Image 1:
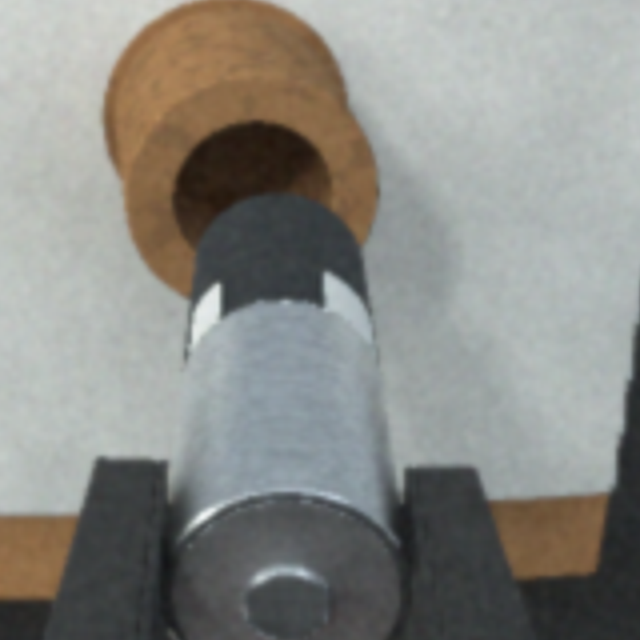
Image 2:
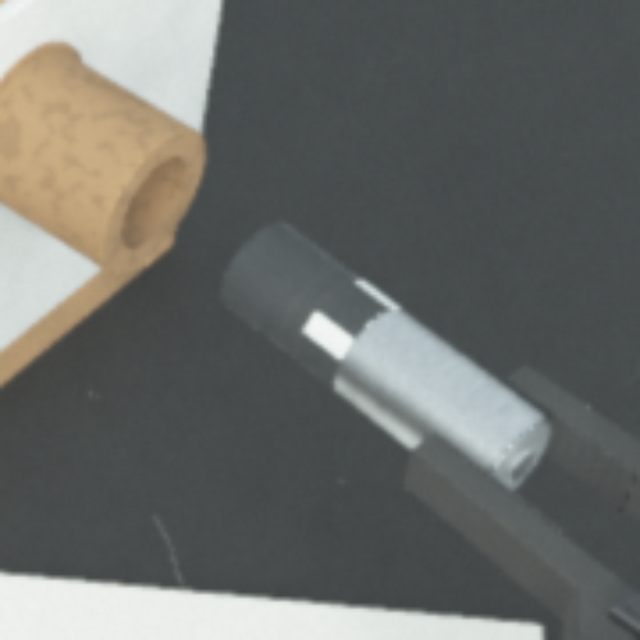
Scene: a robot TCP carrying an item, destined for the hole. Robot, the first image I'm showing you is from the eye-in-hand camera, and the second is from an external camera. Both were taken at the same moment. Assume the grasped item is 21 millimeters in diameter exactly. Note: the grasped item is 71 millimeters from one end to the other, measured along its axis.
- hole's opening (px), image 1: (253, 197)
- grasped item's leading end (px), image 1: (278, 272)
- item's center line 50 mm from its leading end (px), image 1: (283, 478)
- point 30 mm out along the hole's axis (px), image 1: (282, 284)
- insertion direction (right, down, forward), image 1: [-0.13, -0.29, 0.95]
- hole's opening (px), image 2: (154, 202)
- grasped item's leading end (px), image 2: (255, 263)
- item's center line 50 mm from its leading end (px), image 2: (438, 403)
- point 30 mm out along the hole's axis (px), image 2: (267, 272)
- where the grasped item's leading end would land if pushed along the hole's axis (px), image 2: (154, 201)
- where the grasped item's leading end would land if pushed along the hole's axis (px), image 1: (253, 196)
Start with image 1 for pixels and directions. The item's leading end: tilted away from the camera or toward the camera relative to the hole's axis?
away
